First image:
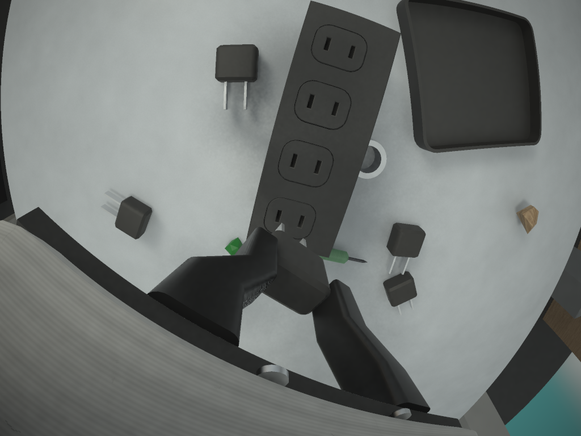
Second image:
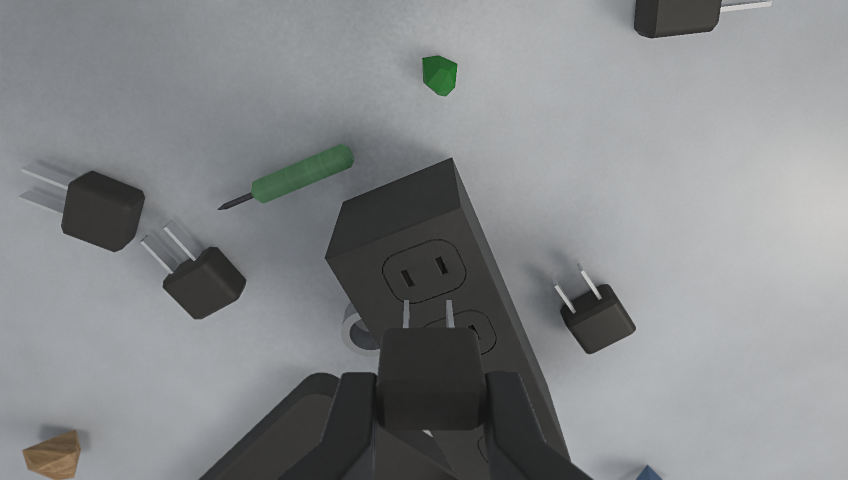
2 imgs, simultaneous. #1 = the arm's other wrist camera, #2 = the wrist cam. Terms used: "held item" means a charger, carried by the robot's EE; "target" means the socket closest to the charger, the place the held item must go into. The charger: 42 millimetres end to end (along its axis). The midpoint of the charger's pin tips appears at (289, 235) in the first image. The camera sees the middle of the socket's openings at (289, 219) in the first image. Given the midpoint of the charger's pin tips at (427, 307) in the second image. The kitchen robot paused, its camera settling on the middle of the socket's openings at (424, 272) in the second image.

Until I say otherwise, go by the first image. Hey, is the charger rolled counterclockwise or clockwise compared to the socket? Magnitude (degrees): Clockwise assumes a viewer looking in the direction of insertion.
Clockwise, 24°

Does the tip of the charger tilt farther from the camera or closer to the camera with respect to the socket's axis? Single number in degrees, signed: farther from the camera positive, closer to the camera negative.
-1

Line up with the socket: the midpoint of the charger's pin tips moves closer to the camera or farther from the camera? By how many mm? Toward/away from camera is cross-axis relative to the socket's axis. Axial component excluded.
0 mm
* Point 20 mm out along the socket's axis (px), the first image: (291, 235)
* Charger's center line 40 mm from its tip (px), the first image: (291, 288)
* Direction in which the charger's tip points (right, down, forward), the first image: [-0.02, -0.39, 0.92]
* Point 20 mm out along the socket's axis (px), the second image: (425, 307)
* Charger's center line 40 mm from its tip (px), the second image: (431, 406)
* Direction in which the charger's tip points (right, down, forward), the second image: [-0.01, -0.45, 0.89]
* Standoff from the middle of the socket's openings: 21 mm
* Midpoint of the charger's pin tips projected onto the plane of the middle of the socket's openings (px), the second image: (426, 271)
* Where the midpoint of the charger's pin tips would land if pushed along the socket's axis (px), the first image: (288, 218)
